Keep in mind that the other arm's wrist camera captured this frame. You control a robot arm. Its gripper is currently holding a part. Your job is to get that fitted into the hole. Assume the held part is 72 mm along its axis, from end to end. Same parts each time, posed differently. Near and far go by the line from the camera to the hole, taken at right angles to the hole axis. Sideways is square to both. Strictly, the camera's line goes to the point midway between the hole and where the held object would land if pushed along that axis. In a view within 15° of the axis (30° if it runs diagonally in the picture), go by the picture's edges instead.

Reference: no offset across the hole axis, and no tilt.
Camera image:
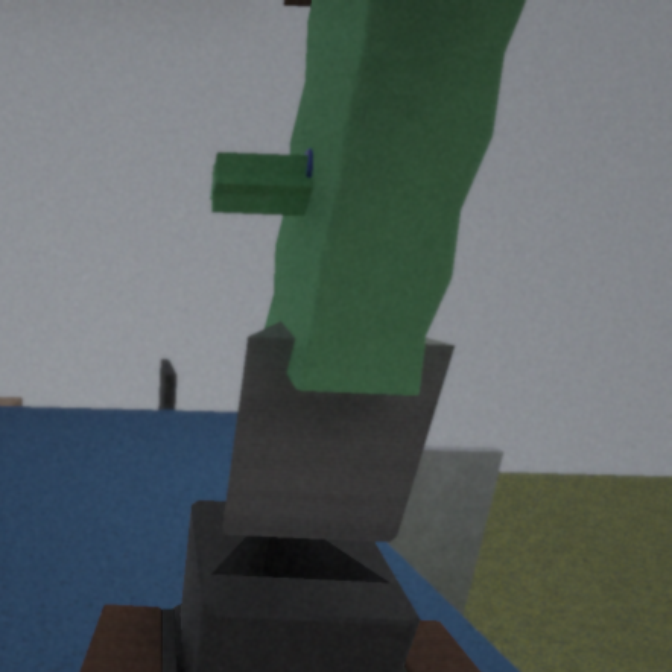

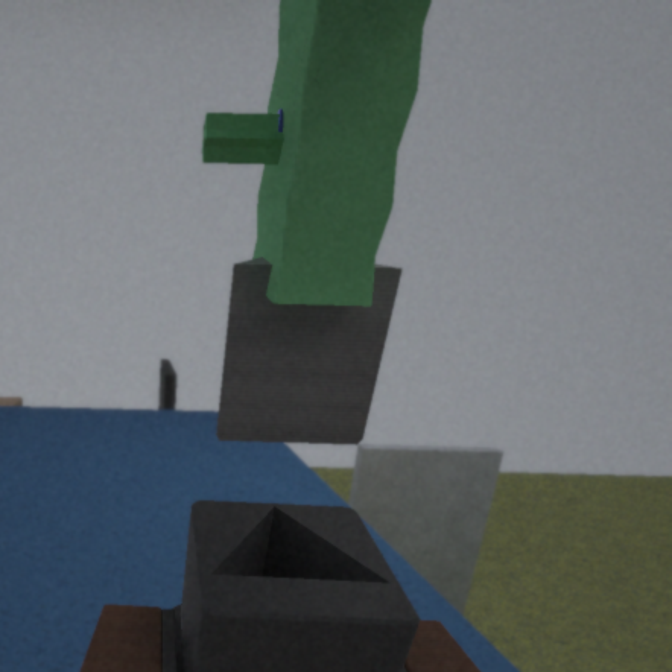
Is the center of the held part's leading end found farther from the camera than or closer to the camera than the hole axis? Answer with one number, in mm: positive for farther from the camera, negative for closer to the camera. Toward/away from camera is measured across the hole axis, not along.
15.9
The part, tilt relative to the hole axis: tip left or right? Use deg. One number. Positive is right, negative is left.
0.8
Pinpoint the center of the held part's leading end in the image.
(280,428)
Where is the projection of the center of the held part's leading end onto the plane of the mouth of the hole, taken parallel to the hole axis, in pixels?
(270,487)

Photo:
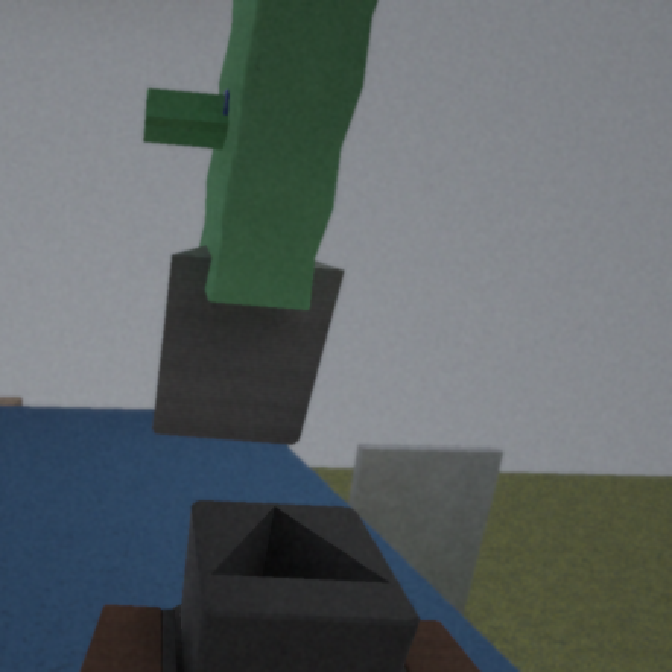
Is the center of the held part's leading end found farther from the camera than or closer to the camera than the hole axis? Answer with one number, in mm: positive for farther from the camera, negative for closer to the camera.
13.2
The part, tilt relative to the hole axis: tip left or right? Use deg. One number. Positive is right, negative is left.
-3.5
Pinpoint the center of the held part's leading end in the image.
(220,422)
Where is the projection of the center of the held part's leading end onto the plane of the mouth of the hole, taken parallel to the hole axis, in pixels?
(212,489)

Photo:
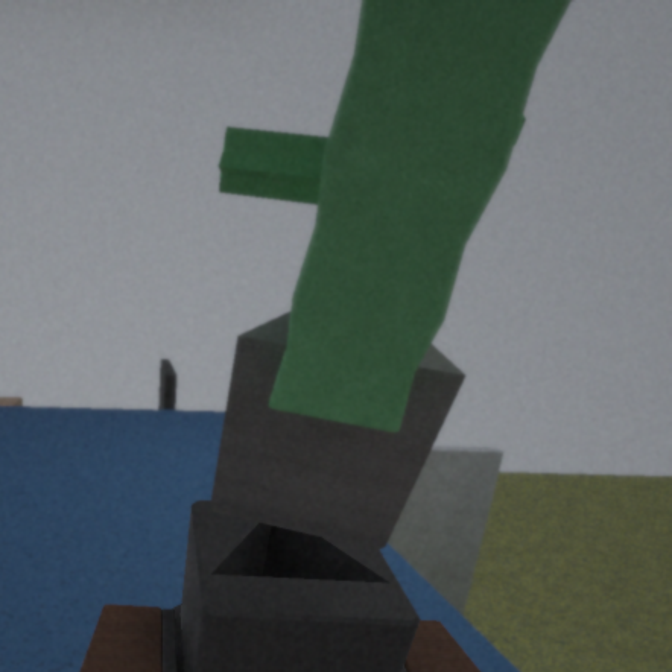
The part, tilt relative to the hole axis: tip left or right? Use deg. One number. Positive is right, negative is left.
-4.0
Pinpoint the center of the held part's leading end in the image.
(299,500)
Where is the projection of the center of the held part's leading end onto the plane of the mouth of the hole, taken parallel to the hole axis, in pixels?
(289,551)

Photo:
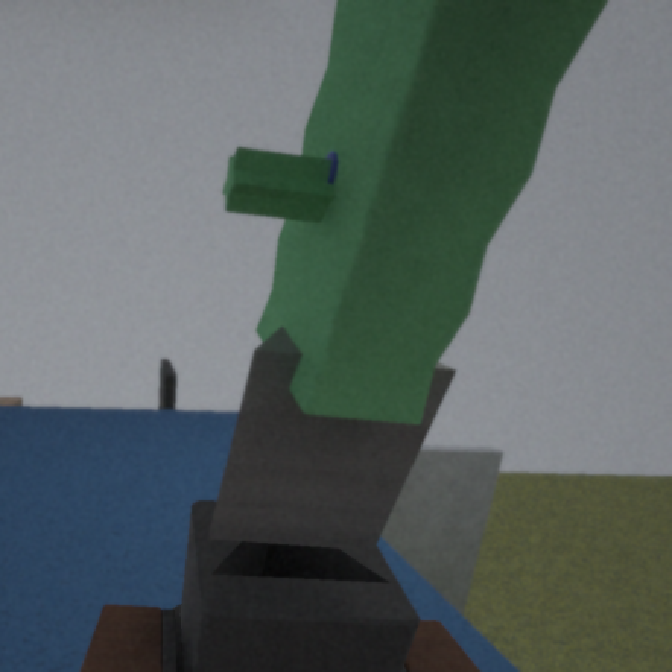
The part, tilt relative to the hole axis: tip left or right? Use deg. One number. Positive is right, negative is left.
-6.4
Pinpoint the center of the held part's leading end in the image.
(279,517)
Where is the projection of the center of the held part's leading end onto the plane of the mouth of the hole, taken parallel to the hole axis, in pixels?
(273,550)

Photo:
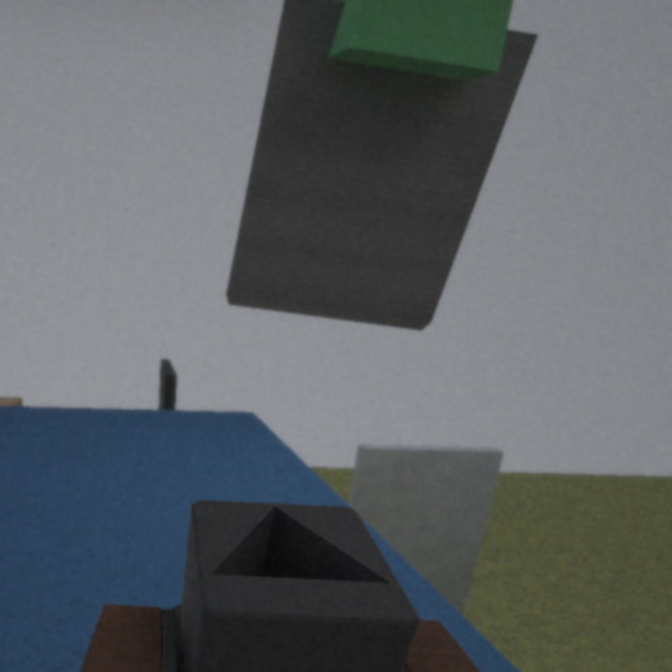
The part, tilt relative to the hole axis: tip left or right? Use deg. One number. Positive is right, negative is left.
-5.1
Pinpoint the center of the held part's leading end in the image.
(311,306)
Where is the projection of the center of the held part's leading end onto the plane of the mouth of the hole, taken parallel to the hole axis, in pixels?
(267,550)

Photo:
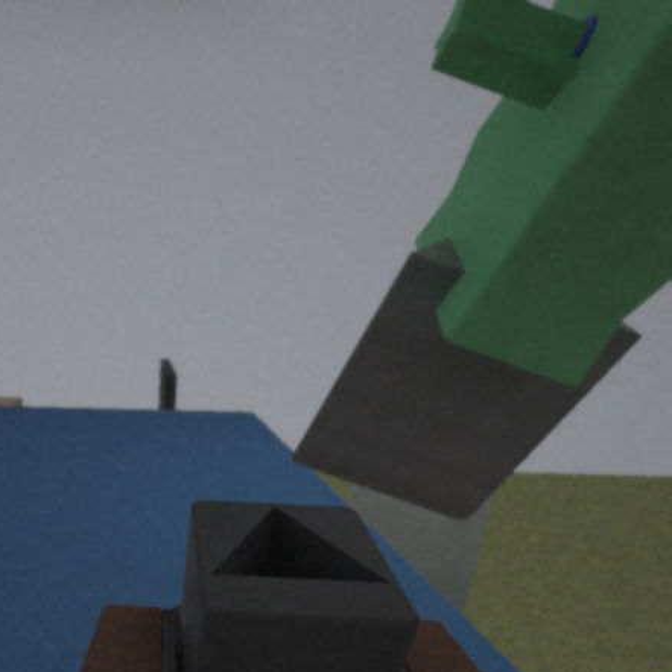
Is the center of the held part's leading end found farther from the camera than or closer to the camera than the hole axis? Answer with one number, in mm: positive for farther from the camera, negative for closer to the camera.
-0.2
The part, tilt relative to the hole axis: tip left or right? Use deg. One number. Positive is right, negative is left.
-17.5
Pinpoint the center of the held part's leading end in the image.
(372,460)
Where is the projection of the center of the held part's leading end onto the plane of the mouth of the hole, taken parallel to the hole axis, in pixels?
(345,564)
